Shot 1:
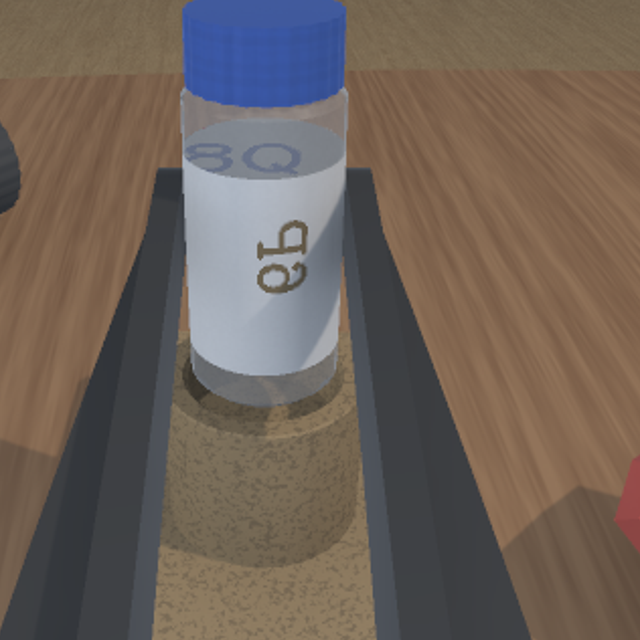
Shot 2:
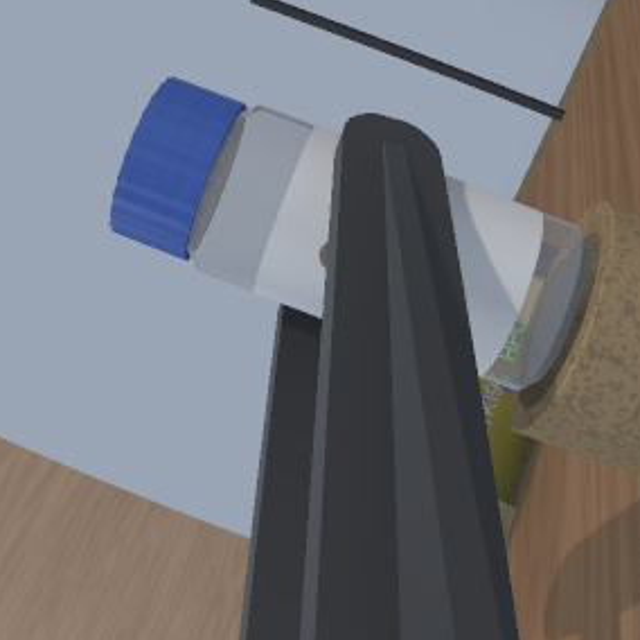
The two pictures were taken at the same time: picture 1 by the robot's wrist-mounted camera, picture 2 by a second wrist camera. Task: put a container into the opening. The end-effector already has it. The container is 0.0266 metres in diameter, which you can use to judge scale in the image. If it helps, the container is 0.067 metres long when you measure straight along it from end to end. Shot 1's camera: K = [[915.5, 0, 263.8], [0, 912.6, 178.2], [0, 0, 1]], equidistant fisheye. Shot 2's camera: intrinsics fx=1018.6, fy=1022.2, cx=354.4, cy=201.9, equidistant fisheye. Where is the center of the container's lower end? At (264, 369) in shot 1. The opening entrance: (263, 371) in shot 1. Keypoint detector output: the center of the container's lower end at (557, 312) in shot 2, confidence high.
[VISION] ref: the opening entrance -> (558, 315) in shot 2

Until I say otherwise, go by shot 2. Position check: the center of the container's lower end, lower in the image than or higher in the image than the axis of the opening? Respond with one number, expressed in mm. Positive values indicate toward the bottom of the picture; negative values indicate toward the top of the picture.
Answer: -0.4

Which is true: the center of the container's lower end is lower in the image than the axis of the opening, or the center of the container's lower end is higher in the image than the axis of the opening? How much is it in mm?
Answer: Higher, 0.4 mm
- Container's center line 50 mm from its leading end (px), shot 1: (264, 113)
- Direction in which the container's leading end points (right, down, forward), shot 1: [0.00, 0.91, 0.41]
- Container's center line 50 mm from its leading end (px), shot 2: (250, 195)
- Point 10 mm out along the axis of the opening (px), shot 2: (498, 292)
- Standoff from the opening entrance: 0.2 mm
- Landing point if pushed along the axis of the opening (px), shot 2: (558, 312)
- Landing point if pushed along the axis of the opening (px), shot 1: (264, 369)
